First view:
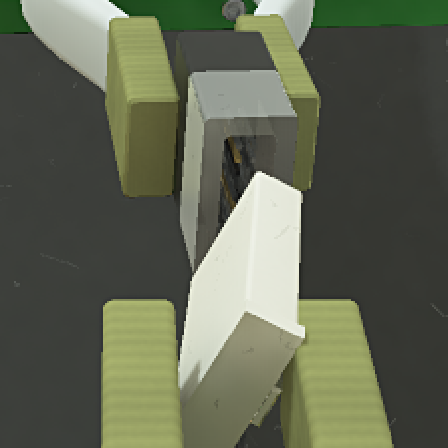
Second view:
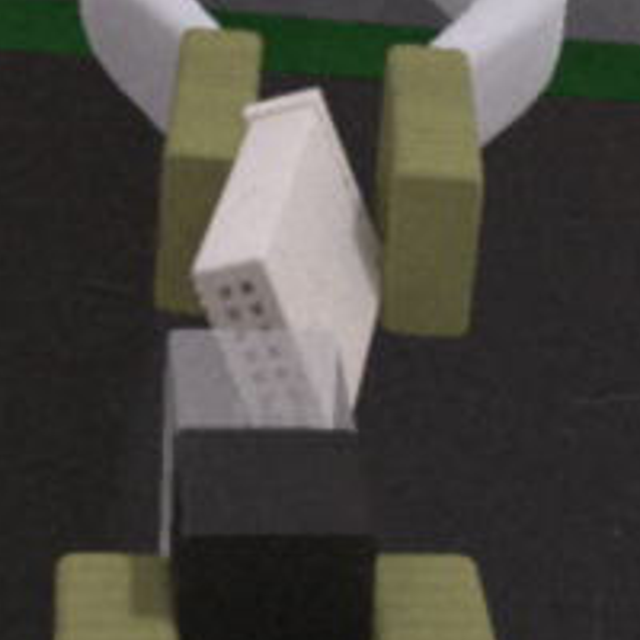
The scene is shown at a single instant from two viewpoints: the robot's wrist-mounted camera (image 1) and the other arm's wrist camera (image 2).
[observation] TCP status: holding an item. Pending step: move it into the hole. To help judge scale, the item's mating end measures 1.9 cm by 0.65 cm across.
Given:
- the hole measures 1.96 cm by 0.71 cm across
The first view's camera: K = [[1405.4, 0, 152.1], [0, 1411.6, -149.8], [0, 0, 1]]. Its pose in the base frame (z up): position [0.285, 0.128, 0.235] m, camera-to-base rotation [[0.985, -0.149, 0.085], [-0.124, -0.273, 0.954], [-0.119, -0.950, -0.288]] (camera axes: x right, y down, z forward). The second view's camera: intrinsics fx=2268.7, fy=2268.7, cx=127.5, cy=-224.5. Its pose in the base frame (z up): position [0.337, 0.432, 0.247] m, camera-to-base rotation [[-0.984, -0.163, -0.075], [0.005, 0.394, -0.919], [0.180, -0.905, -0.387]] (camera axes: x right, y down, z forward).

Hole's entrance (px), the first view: (245, 199)
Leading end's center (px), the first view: (246, 237)
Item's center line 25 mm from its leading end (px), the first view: (233, 371)
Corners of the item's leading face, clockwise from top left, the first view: (257, 169), (303, 191), (235, 302), (190, 280)
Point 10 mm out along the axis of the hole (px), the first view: (260, 244)
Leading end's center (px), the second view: (266, 365)
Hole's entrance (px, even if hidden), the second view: (246, 474)
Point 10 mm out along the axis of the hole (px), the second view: (237, 398)
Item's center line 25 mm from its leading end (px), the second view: (314, 213)
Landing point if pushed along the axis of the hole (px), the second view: (278, 449)
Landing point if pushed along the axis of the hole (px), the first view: (229, 185)
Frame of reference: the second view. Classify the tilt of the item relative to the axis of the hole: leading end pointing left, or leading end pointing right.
Left
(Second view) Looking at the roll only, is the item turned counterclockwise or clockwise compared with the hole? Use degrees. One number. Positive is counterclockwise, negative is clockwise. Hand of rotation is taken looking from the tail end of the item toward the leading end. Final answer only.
-23
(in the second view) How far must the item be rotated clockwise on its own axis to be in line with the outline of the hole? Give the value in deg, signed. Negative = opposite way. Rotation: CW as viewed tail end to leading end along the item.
-23
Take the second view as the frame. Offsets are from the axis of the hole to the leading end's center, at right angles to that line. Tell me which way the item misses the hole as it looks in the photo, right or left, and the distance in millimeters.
Right, 2.6 millimeters
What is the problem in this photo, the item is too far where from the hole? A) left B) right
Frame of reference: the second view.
B
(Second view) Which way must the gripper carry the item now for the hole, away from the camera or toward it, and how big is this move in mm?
Away from the camera, 1.9 mm.
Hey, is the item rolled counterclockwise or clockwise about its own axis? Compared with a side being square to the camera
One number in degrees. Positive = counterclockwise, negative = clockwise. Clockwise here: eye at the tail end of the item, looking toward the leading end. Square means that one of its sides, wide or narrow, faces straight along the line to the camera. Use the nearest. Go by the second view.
-36
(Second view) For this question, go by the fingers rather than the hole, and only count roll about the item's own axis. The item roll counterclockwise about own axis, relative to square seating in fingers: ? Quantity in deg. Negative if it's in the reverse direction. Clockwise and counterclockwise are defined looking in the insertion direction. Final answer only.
-24
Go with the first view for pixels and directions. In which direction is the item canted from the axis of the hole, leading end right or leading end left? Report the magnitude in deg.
Right, 13 deg
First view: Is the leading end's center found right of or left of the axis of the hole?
Left
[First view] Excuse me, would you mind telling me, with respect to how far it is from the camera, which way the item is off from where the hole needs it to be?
Too near the camera
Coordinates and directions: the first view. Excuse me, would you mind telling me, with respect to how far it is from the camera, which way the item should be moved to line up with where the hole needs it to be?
Farther from the camera
